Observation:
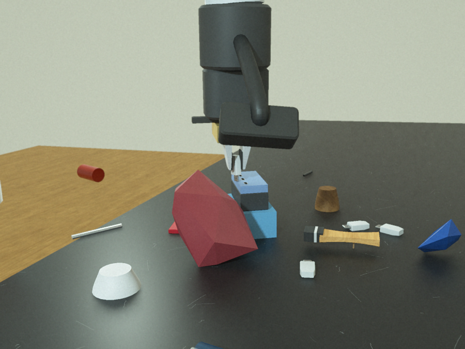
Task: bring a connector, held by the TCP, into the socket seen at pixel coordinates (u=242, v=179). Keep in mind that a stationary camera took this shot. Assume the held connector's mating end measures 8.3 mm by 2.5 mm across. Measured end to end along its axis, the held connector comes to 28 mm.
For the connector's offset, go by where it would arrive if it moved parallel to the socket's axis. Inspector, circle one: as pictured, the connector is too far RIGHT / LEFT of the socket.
Left
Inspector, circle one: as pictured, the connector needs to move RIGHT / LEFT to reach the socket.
Right
